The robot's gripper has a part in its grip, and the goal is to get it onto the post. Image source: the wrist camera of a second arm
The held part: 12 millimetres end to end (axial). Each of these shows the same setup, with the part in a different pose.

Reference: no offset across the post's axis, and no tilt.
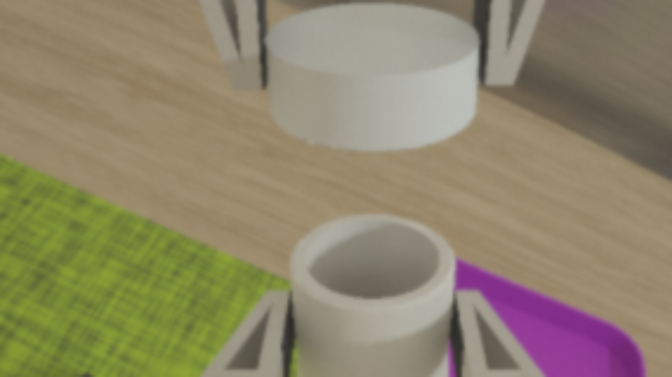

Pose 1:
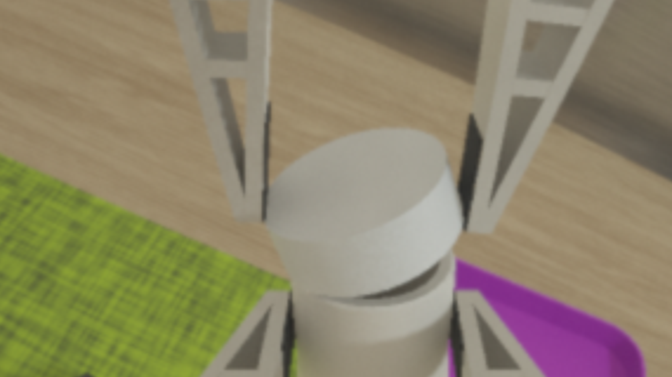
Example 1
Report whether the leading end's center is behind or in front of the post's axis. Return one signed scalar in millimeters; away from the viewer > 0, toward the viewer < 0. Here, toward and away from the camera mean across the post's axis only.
-0.2

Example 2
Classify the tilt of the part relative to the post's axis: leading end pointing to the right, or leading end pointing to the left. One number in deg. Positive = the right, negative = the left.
17

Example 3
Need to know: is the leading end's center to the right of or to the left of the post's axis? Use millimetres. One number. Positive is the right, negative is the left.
0.1
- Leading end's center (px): (372, 235)
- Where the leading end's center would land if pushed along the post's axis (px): (372, 257)
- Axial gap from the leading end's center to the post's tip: 4.8 mm

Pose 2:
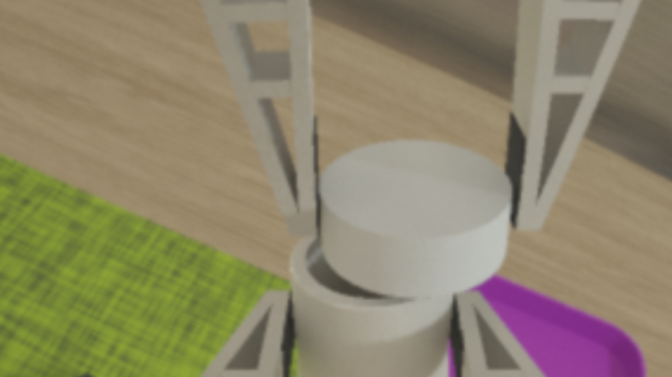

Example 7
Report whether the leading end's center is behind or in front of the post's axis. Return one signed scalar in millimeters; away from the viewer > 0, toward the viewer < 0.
0.7

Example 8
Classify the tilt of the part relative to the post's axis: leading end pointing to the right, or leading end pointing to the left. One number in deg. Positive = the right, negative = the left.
0

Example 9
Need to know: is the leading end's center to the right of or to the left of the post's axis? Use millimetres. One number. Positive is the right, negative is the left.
7.2
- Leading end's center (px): (413, 242)
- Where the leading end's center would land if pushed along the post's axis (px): (413, 255)
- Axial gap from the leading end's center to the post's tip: 2.9 mm

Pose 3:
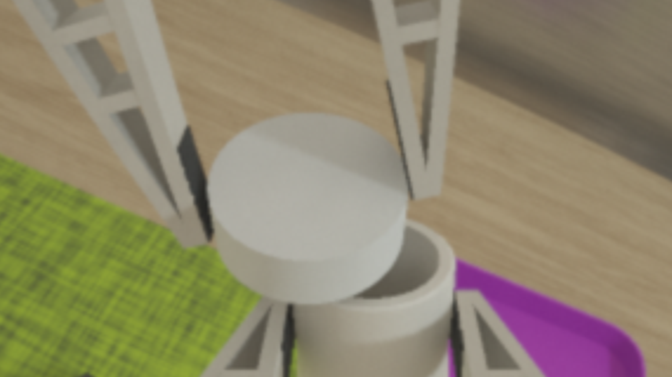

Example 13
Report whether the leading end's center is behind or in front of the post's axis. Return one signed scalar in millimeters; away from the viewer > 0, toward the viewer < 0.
-0.4

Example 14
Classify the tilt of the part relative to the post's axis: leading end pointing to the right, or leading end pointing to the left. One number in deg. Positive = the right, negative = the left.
-2

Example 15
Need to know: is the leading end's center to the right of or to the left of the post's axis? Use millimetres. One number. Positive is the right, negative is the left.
-10.9
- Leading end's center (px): (309, 226)
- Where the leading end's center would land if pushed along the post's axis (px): (310, 259)
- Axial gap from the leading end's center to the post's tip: 7.0 mm
